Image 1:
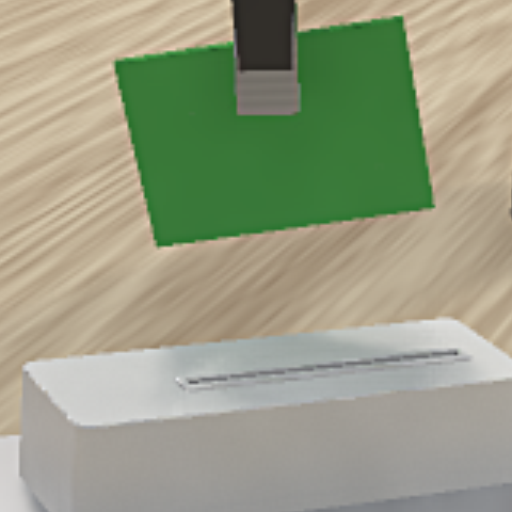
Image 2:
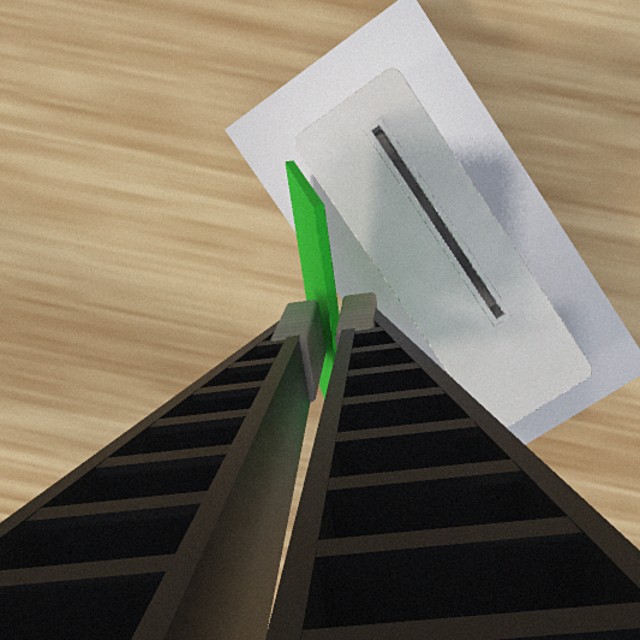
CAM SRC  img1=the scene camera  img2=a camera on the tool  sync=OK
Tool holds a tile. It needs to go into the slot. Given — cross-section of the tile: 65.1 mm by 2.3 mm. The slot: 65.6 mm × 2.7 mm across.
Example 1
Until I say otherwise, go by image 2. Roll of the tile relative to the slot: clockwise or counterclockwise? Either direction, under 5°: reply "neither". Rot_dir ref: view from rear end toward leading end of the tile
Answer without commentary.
Clockwise
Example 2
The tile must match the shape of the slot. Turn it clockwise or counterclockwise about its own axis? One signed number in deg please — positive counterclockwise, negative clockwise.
27
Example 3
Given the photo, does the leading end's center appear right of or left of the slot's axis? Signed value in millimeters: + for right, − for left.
-36.3
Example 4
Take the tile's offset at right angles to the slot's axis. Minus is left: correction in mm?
36.3 mm
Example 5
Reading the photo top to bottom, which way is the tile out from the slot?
Toward the bottom
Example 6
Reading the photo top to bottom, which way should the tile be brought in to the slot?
Toward the top
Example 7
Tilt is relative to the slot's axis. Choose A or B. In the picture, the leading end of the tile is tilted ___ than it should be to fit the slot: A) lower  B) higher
B
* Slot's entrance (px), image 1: (327, 365)
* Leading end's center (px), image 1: (294, 226)
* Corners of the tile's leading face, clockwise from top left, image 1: (159, 243), (431, 204), (432, 209), (158, 248)
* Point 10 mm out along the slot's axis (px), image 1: (330, 322)
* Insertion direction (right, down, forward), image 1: [-0.05, 0.96, 0.28]
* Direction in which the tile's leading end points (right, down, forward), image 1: [0.20, 0.87, 0.45]
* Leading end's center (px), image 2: (307, 279)
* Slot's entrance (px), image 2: (438, 223)
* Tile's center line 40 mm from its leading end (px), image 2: (332, 337)
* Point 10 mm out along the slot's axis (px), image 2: (441, 225)
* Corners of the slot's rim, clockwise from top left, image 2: (371, 131), (379, 125), (504, 313), (496, 318)
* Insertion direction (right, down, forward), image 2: [0.08, -0.19, 0.98]
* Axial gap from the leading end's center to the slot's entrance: 18.7 mm
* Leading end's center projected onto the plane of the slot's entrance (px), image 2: (314, 271)
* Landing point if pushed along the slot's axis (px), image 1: (288, 302)
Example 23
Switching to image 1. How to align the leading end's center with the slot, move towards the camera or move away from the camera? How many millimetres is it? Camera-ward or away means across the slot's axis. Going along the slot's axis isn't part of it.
Towards, 37.8 mm
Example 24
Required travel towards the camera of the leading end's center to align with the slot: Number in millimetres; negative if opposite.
37.8
